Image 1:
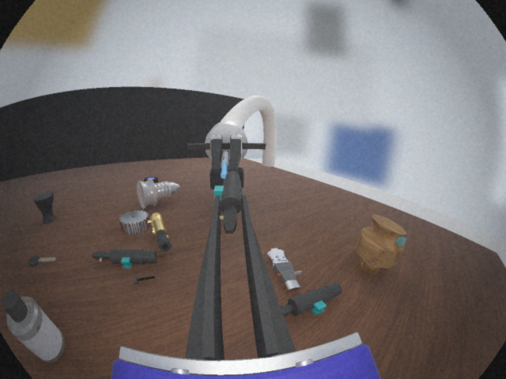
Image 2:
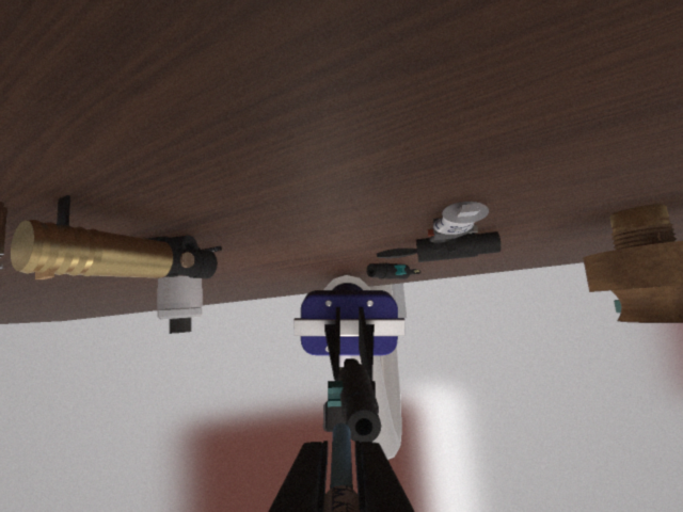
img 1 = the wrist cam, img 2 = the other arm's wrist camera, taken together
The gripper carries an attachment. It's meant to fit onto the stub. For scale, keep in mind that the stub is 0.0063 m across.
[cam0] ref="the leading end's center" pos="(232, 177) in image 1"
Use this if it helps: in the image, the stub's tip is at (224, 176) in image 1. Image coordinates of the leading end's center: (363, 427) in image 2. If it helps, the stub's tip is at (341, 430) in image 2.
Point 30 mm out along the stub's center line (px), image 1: (223, 190)
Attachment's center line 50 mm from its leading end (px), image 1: (230, 206)
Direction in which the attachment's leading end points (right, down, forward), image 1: [-0.09, -0.48, 0.87]
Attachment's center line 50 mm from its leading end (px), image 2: (353, 377)
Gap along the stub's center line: 6.2 mm
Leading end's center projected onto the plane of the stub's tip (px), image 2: (364, 435)
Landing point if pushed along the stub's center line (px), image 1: (232, 174)
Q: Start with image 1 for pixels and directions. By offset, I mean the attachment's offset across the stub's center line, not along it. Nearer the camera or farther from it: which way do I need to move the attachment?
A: Farther from it.
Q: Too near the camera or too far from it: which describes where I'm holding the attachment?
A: Too near the camera.
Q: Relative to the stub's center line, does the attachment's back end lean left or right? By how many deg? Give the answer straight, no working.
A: Left, 2°
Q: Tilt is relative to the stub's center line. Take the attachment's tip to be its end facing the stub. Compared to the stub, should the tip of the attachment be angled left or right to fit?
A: Left.
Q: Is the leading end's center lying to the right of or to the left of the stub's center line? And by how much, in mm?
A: Right, 8.4 mm
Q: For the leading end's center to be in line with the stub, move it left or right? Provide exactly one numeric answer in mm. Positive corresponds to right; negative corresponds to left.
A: -8.4
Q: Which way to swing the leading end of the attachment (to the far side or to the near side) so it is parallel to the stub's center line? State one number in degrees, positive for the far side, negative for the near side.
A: 1
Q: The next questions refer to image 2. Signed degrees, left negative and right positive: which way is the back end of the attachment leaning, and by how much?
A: -2°
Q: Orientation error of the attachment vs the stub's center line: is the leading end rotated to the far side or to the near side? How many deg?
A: Far side, 1°
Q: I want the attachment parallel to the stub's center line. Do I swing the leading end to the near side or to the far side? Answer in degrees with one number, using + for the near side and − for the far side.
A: 1
